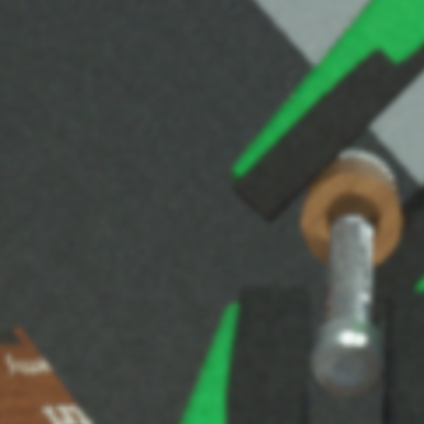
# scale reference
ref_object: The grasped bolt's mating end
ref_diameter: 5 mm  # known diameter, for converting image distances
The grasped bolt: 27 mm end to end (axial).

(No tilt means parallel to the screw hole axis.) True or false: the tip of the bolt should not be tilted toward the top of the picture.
True
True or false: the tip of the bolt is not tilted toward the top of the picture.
False
